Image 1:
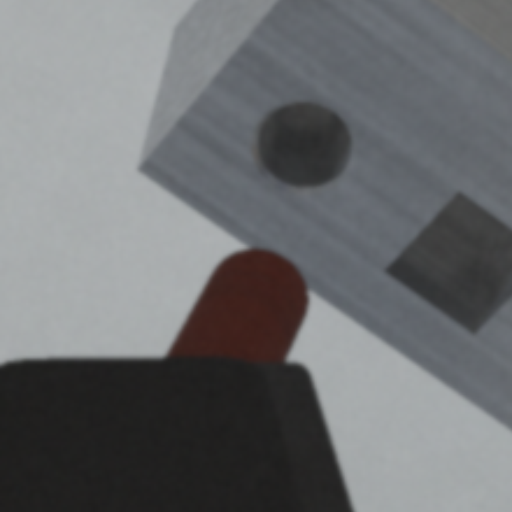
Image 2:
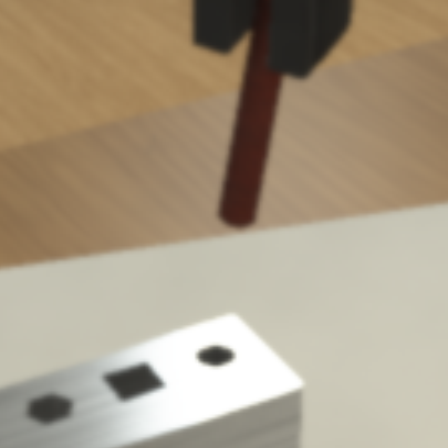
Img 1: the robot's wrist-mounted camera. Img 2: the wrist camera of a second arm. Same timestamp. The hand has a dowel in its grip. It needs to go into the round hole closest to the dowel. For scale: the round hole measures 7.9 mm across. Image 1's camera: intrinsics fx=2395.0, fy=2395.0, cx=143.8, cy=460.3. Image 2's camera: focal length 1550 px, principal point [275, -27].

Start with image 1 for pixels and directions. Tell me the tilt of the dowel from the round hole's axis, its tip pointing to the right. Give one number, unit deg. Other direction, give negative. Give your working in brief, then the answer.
Tip at [260, 292]
10 mm back along its center line: [232, 348]
If it were straight, that would be at [248, 367]
The difference has a component of 18.8 px to the left
At about 14.74 px/mm, that's 18.8 / 14.74 = 1.3 mm
Its tail end leans asin(1.3 / 10) = 7° that way, so its tip points to the right
Answer: +7
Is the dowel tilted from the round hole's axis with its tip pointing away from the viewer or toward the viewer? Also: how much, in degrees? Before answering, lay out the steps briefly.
Tip at [260, 292]
10 mm back along its center line: [232, 348]
If it were straight, that would be at [248, 367]
The difference has a component of 15.0 px toward the viewer
At about 12.45 px/mm, that's 15.0 / 12.45 = 1.2 mm
Its tail end leans asin(1.2 / 10) = 7° that way, so its tip points away from the viewer
Answer: 7° away
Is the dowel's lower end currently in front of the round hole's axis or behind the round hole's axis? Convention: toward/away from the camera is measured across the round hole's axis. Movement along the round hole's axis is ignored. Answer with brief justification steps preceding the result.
Image 1: tip at [260, 292], round hole at [304, 148]
Image 2: tip at [235, 221], round hole at [215, 355]
Let g be the gap along the axis, d the offset away from image 1's camera, and s the offset to the right in image 1
s ≈ -1.7 mm
In image 1 it looks 10.5 mm out along the axis: 0.46 g + 0.89 d + 0.01 s = 10.5
In image 2 it looks 24.6 mm out along the axis: 0.83 g + 0.3 d - 0.47 s = 24.6
Solving: g = 30.0 mm, d = -3.7 mm
Answer: In front
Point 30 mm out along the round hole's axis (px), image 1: [276, 338]
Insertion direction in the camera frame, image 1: [0.12, -0.57, 0.82]
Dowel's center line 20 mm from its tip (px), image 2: [253, 124]
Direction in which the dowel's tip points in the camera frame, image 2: [-0.17, 0.94, 0.29]
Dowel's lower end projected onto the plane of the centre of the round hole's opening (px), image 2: [236, 356]
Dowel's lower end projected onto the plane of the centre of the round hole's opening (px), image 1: [290, 104]
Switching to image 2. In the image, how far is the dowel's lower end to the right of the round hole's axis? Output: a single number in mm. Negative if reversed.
+4.0
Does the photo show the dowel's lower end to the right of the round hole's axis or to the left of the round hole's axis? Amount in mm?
4.0 mm right
